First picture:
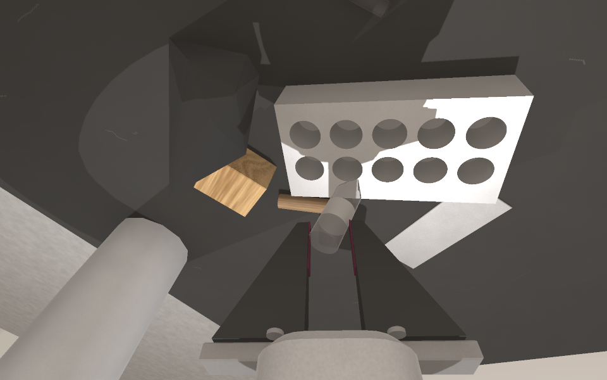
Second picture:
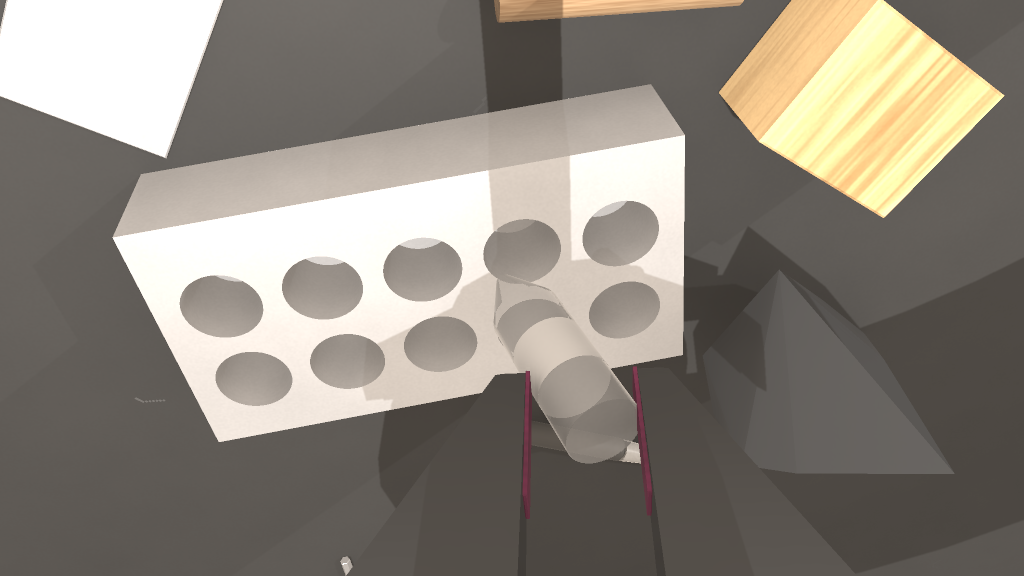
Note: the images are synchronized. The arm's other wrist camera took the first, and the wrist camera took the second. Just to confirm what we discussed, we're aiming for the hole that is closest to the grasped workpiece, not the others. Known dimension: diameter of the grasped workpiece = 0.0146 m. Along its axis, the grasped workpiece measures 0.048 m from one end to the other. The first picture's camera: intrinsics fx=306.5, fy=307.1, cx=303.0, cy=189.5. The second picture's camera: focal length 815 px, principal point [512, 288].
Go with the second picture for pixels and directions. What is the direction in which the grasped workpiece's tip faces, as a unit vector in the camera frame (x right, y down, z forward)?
[-0.36, -0.54, 0.76]
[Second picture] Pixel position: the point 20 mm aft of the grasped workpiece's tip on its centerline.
[540, 335]
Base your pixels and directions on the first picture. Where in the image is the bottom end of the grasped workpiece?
[355, 180]
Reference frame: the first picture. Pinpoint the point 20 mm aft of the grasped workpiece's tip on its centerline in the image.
[343, 202]
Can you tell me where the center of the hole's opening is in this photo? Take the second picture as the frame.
[522, 252]
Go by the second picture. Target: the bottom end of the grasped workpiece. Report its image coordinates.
[504, 281]
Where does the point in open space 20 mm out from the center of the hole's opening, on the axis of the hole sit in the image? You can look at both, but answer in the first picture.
[343, 190]
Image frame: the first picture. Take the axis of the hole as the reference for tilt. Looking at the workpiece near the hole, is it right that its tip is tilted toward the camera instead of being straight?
Yes
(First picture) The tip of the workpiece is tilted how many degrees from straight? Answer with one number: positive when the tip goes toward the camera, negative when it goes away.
+2.1°
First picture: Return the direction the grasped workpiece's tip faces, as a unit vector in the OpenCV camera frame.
[0.42, -0.61, 0.67]
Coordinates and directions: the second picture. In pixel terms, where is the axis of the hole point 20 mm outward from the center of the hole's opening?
[536, 307]
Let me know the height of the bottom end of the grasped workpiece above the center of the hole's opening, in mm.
10
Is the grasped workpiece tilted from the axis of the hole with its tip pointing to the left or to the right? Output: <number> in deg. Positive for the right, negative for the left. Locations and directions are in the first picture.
13.4
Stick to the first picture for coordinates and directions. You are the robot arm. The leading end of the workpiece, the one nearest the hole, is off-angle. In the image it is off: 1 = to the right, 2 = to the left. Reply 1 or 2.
1
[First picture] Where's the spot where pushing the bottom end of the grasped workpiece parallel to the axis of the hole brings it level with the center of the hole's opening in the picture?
[356, 169]
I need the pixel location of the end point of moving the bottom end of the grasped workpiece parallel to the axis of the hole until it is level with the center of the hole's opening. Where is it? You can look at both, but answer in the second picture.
[498, 255]
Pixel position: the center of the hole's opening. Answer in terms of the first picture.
[347, 169]
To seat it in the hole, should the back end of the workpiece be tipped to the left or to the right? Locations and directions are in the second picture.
left
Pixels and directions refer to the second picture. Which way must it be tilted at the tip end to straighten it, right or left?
right
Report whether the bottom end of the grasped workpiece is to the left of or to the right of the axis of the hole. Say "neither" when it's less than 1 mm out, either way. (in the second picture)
left
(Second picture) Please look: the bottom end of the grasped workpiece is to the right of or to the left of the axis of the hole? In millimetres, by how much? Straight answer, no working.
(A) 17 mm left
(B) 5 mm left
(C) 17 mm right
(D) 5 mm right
B
